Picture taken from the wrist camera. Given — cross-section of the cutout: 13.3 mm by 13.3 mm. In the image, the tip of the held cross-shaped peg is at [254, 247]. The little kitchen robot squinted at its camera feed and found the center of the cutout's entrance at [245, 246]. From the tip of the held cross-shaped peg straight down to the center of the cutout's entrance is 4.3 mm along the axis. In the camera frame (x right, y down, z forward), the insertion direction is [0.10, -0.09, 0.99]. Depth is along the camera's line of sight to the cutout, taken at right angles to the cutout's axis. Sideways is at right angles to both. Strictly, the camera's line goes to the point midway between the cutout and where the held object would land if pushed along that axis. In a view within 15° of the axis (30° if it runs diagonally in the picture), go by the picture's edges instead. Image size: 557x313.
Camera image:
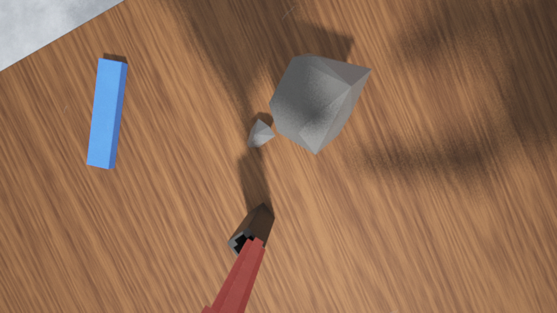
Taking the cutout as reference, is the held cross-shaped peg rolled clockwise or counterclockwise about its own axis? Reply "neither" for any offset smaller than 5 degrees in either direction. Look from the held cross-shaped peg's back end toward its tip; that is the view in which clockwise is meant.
counterclockwise
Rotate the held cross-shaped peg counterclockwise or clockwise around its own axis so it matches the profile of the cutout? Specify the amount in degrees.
22 degrees clockwise
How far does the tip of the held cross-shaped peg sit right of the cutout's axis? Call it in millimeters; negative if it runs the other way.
5.0
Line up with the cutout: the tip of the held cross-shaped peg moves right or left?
left
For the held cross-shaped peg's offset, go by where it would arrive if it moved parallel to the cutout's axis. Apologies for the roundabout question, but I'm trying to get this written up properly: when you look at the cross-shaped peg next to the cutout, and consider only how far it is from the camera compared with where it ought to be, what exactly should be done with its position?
Move it farther from the camera
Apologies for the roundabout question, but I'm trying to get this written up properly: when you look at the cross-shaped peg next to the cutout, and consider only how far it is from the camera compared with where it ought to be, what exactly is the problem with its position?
It's too close to the camera
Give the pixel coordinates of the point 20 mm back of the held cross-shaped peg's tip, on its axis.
[245, 267]
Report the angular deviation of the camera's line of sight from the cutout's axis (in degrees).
28
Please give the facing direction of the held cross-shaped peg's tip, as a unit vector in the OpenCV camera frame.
[0.11, -0.12, 0.99]
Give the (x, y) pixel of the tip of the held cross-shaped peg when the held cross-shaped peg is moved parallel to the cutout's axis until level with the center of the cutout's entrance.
[255, 244]
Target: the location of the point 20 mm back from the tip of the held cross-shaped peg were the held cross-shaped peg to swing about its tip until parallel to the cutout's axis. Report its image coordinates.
[246, 266]
